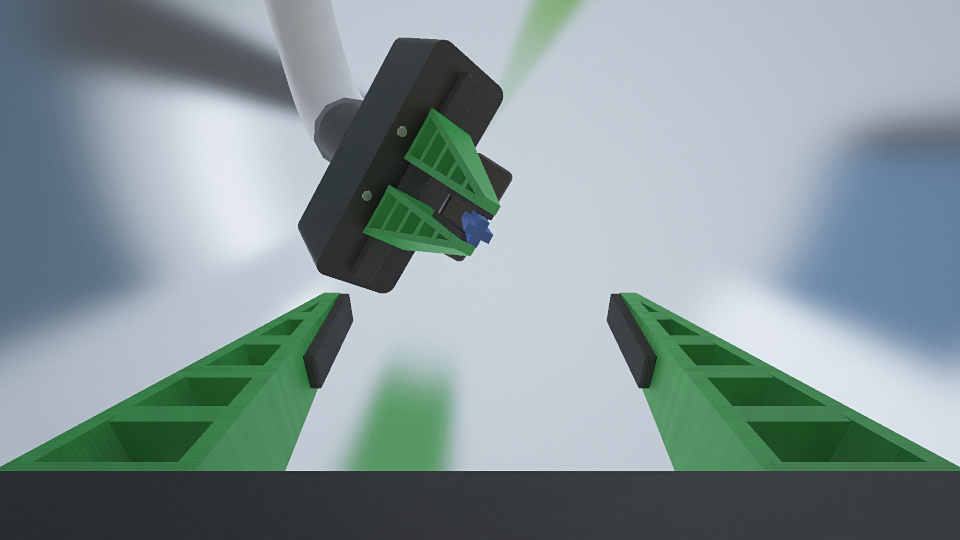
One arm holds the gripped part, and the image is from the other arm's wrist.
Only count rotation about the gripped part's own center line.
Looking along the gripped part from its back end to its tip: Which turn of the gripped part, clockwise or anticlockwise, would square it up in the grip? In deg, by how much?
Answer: 3° anticlockwise
